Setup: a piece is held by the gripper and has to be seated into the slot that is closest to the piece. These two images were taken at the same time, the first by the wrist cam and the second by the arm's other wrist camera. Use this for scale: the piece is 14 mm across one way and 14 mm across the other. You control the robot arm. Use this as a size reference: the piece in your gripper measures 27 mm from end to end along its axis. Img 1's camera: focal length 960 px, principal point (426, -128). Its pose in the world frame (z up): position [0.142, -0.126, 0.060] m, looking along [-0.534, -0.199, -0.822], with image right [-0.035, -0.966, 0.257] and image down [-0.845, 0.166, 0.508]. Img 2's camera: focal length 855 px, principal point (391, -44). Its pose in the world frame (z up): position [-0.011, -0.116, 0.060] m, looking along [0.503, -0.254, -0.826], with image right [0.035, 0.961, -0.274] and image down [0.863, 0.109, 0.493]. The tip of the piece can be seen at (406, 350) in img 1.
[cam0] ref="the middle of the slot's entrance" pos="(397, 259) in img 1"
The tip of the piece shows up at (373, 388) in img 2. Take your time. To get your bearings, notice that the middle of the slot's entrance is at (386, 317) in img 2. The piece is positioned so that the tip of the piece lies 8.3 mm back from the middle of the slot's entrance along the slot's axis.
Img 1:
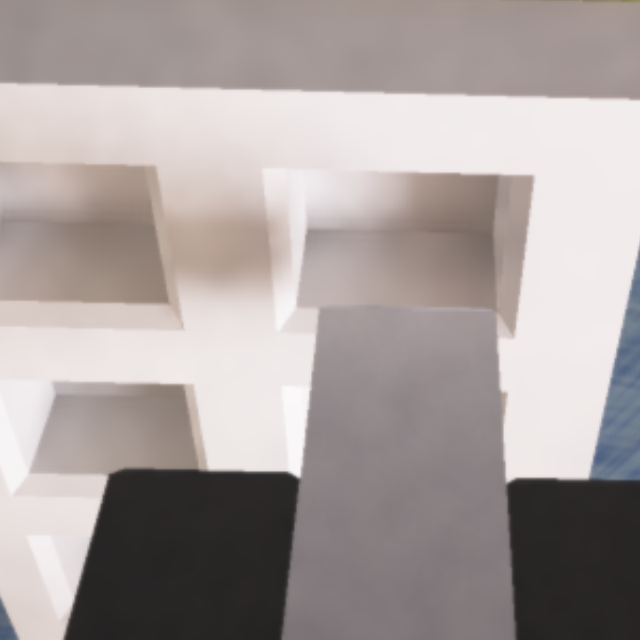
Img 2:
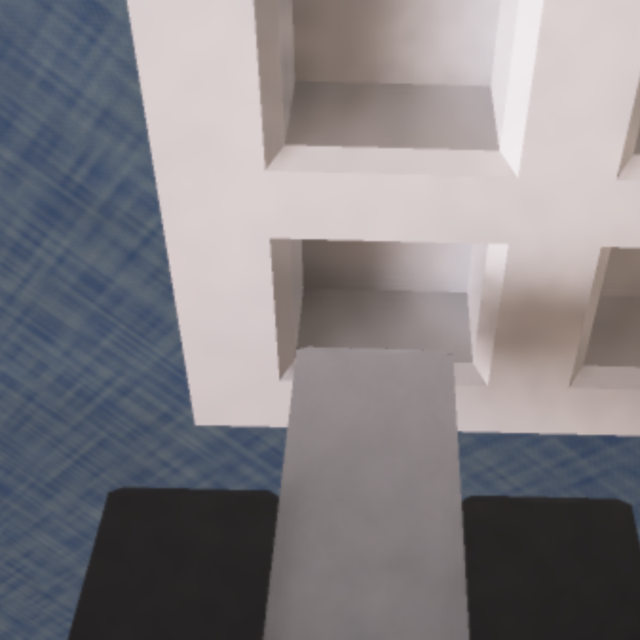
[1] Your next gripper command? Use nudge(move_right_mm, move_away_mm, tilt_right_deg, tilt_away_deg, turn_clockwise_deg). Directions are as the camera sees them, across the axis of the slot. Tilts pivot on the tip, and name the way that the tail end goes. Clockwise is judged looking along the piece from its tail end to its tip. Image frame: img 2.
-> nudge(1.1, 0.8, 0, 0, 0)
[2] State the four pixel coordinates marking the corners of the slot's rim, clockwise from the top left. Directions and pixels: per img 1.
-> (283, 182), (514, 187), (498, 328), (293, 323)
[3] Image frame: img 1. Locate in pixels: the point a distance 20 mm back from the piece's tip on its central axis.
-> (399, 636)
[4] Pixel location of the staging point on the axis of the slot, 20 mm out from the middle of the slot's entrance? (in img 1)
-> (387, 496)
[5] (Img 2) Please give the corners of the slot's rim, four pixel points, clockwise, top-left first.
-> (287, 250), (489, 255), (474, 376), (293, 372)
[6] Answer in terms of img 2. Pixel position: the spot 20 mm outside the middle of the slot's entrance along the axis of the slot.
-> (382, 527)
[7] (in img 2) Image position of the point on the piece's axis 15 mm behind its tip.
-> (368, 566)
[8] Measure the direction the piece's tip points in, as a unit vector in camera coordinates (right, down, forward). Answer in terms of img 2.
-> [0.01, -0.52, 0.86]
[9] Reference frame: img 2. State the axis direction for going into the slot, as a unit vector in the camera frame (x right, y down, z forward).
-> [0.01, -0.52, 0.85]
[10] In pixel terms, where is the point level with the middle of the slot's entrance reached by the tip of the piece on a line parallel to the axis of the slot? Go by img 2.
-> (375, 312)
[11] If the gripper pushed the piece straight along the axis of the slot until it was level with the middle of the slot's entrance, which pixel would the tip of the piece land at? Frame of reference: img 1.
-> (409, 265)
